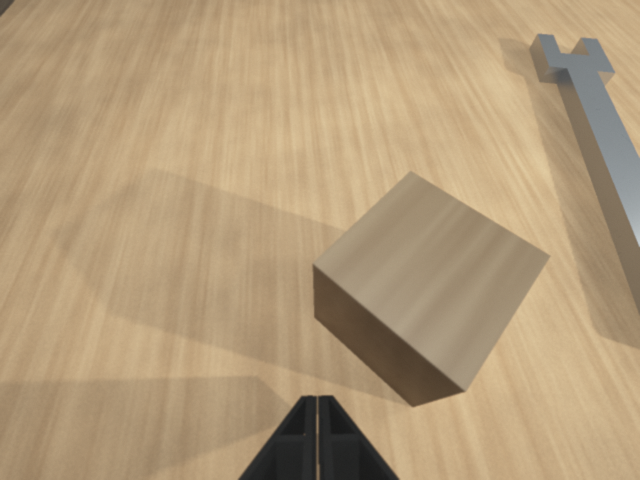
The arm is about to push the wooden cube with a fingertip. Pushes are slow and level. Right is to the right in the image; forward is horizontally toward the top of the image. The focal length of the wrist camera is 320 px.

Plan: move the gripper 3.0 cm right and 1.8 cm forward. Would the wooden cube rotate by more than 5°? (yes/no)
yes
